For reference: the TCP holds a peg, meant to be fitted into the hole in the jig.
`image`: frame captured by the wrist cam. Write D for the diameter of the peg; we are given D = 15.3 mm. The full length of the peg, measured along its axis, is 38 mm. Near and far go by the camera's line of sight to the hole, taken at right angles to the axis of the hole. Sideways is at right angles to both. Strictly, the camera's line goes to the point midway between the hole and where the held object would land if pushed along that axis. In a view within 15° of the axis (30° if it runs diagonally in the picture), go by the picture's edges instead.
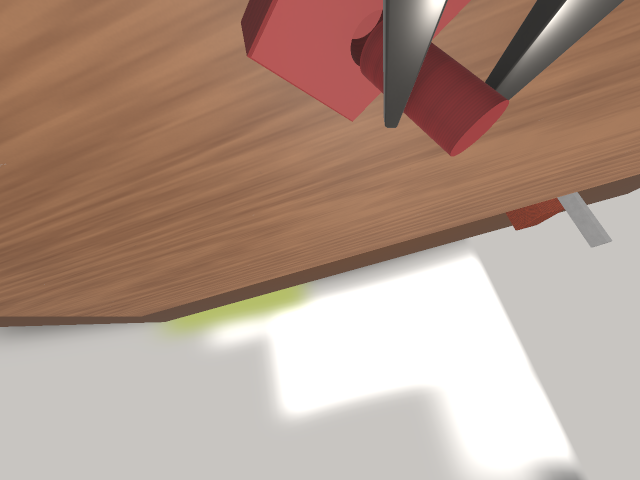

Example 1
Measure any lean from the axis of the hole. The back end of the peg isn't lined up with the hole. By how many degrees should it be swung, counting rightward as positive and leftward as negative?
-16°
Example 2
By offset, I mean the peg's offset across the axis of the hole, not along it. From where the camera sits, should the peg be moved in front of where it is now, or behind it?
behind
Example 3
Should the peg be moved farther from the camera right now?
Yes
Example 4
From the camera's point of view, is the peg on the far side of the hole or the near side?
The near side
